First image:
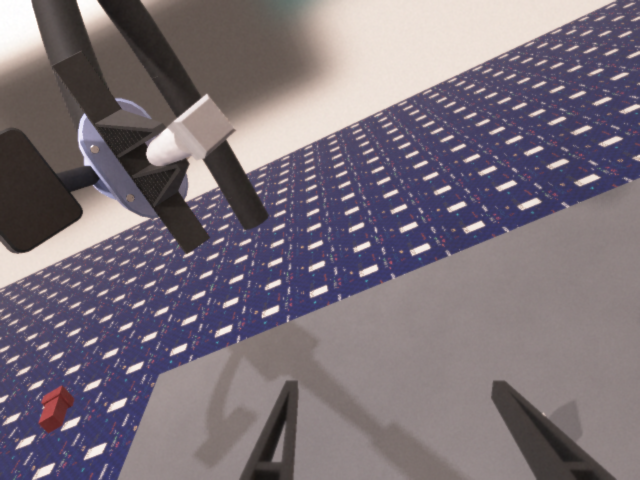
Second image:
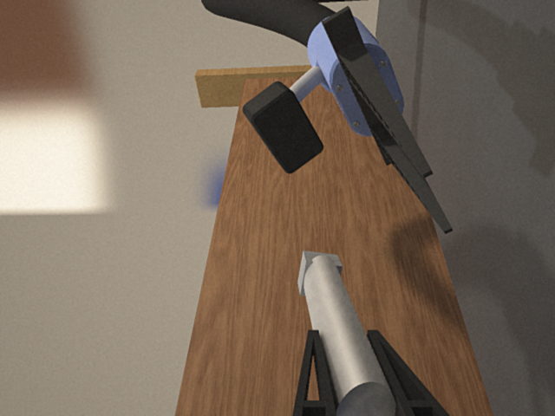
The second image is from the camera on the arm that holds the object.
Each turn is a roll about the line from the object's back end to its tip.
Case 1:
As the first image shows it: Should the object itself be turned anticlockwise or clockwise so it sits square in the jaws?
Clockwise
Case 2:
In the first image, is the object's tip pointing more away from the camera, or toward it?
Toward
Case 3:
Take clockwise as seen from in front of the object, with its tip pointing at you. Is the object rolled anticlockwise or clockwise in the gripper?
Anticlockwise
